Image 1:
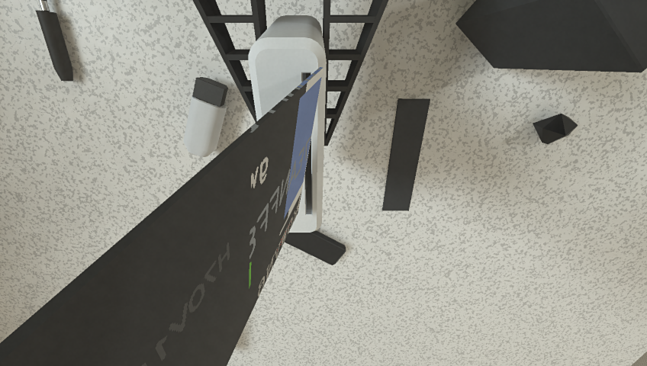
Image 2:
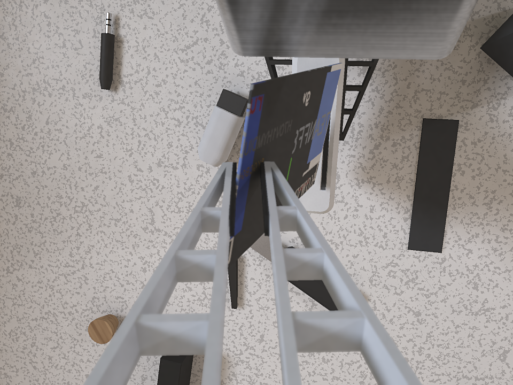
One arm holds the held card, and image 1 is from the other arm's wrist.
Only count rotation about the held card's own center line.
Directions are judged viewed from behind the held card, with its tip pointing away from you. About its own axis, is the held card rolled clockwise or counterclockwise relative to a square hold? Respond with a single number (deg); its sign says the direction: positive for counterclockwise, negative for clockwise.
-11
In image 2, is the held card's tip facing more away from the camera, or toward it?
away
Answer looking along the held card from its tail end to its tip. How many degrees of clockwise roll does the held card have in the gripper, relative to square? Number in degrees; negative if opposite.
11
